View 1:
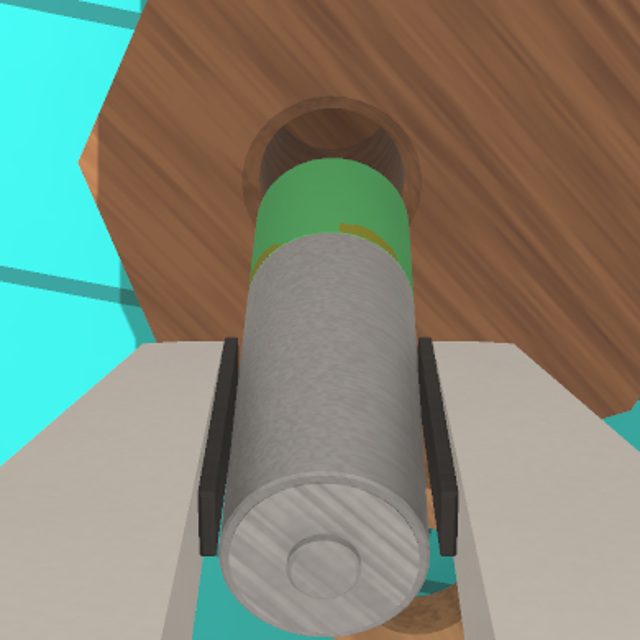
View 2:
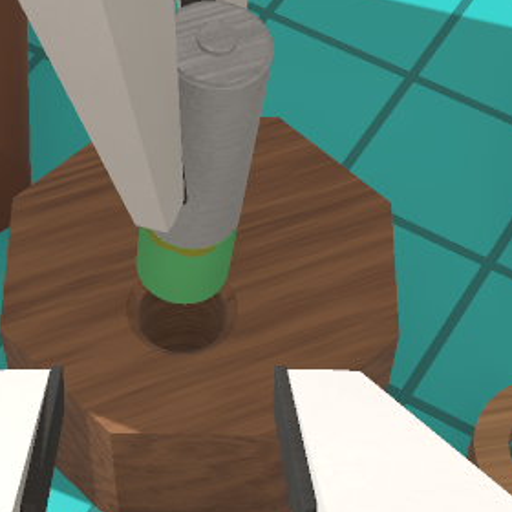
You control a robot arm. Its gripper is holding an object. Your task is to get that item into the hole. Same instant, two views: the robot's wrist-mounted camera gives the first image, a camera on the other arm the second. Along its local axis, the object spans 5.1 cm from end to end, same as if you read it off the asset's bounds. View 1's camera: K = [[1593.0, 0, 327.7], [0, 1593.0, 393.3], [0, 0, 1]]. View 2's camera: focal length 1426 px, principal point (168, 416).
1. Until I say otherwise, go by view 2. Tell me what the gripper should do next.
Swing the object's back end 5 deg left and 3 deg farther from the camera, pivoting on its leading end. Then slide it straight in.
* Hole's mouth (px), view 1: (331, 184)
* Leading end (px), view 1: (332, 226)
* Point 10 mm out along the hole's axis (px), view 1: (331, 219)
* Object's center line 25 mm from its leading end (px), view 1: (329, 366)
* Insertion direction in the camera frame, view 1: [0.00, -0.45, 0.89]
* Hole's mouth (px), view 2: (182, 308)
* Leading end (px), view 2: (182, 265)
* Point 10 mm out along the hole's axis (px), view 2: (181, 271)
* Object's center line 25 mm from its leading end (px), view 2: (197, 166)
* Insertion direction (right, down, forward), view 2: [0.02, 0.50, 0.87]
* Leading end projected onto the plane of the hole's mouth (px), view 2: (182, 308)
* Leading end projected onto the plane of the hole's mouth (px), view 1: (332, 185)
